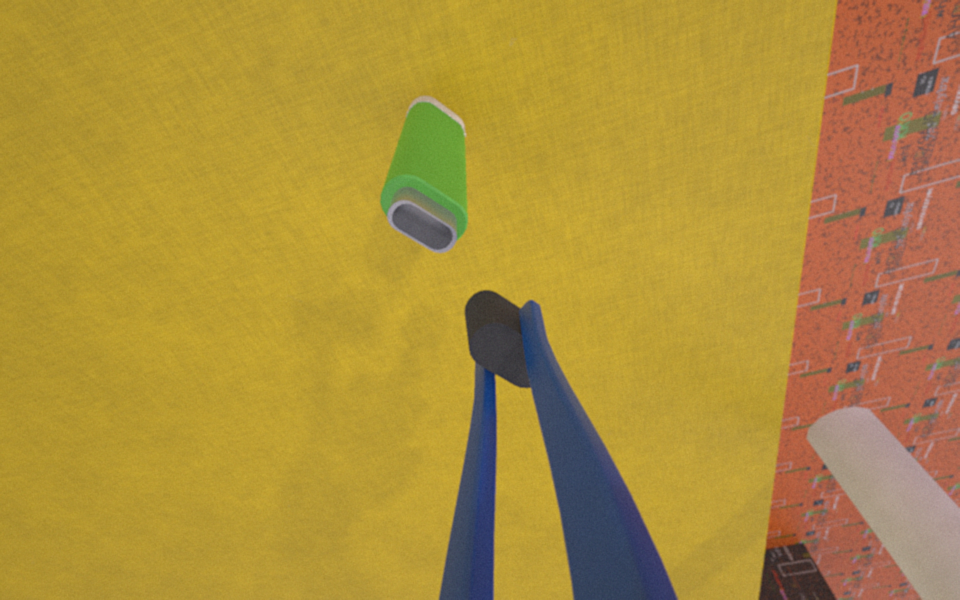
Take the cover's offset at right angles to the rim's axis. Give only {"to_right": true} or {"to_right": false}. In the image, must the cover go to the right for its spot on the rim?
{"to_right": false}
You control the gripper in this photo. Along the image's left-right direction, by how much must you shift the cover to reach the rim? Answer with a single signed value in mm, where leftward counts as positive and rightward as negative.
+22.0 mm
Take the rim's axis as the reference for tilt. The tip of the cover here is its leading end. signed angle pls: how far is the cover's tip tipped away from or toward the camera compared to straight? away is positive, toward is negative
+15°
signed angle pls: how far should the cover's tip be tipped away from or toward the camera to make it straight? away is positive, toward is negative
-15°
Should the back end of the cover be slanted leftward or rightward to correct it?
It should be slanted leftward.
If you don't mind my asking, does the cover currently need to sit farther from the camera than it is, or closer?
closer
